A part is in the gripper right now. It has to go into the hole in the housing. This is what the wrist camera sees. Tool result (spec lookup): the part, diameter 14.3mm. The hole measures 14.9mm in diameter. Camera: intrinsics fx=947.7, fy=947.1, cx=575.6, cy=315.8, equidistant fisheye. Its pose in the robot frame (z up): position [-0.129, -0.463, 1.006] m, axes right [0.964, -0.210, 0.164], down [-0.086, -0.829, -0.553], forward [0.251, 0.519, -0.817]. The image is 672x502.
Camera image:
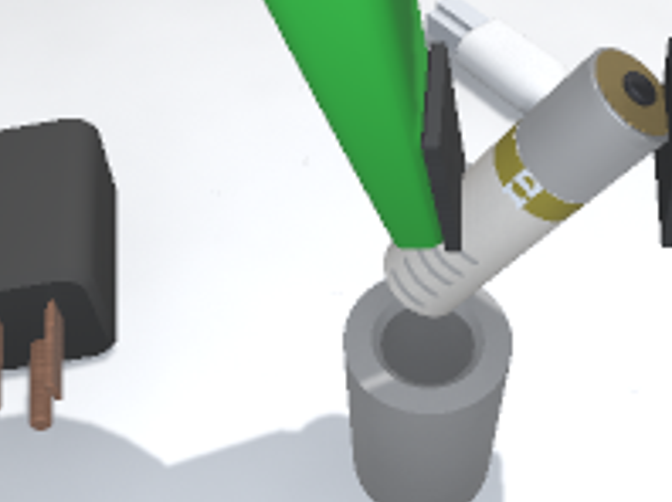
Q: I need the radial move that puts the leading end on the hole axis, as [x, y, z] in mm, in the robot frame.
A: [0.2, -8.1, 0.0]
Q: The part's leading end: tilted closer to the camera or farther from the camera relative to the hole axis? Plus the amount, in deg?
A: farther, 2.0°
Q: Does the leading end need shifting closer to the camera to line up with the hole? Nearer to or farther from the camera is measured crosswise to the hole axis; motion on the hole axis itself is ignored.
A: yes
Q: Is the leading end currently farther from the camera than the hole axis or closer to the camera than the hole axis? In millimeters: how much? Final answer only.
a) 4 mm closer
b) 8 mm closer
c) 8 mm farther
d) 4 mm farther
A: c
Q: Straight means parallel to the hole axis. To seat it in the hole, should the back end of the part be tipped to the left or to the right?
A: left
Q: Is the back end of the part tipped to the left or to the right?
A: right
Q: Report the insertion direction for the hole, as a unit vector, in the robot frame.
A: [0.00, 0.00, -1.00]
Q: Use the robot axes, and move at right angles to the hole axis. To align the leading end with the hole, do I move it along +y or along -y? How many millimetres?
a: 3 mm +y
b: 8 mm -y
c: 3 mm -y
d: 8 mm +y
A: b
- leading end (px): (421, 276)
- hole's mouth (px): (428, 338)
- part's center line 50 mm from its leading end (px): (636, 91)
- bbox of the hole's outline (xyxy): [380, 299, 475, 379]
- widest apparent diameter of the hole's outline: 95 px
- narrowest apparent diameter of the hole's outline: 80 px
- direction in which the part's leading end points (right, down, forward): [-0.63, 0.43, 0.65]
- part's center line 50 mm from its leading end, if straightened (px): (439, 24)
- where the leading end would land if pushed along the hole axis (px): (420, 296)
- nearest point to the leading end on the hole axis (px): (429, 319)
